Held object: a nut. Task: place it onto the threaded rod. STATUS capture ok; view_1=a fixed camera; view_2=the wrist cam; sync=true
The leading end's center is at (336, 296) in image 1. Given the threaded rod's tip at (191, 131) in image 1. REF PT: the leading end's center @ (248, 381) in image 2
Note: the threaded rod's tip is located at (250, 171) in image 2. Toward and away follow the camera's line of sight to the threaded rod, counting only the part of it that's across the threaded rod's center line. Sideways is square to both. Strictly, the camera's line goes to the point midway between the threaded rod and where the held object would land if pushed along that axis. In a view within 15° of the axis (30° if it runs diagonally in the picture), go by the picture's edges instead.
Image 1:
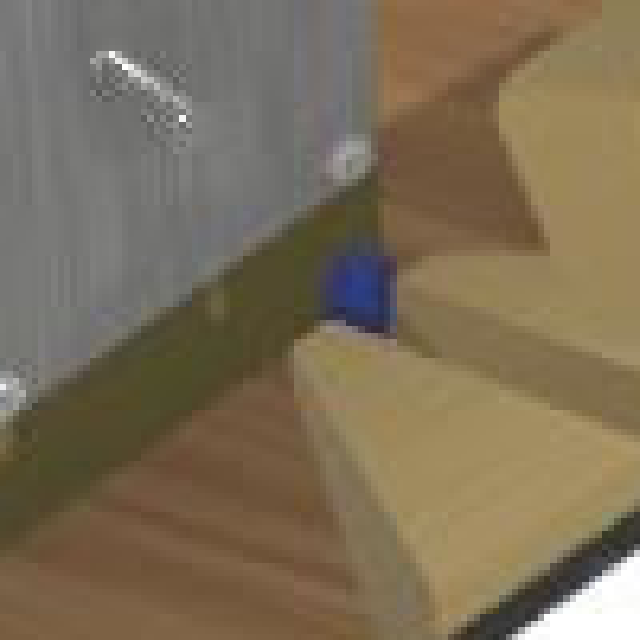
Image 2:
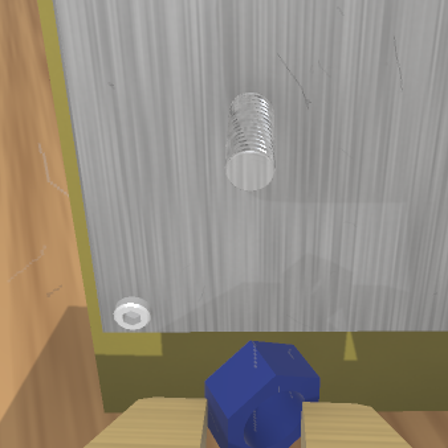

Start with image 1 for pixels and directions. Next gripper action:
Tilt the nut's tail end 26 deg toward the bottom of the picture and 14 deg nearer to the camera, pivoting on its leading end. Move the nut 5.6 mm toward the top of the picture and 8.1 mm nearer to the camera. Then guide it straight on.
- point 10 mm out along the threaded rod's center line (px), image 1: (257, 177)
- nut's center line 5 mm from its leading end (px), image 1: (382, 303)
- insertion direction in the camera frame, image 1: [-0.60, -0.43, 0.67]
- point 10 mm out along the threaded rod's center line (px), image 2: (249, 227)
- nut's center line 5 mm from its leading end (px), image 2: (274, 419)
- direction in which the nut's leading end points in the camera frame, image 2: [-0.49, -0.38, 0.79]
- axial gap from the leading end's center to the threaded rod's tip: 21.2 mm
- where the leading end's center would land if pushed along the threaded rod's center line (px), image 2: (250, 237)
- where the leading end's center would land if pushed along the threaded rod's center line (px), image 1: (196, 198)
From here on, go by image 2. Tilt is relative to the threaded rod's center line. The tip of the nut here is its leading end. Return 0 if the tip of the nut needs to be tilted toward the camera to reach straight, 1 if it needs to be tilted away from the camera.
0
